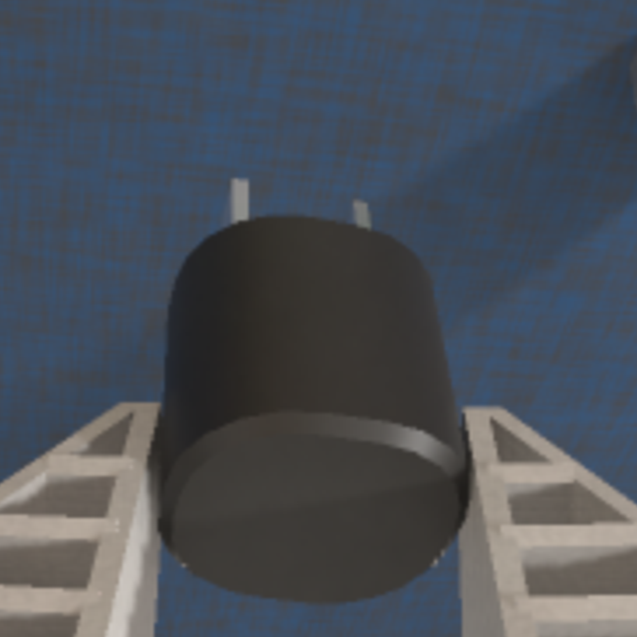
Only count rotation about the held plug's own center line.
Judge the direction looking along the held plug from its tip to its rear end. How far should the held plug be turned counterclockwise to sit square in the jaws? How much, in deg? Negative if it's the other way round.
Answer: -14

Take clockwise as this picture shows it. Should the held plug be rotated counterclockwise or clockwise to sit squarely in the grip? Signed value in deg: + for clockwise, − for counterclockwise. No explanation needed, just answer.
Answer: -14

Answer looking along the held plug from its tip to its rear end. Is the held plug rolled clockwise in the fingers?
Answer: no

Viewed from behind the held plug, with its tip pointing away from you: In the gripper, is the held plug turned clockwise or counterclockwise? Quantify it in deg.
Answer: 14° clockwise
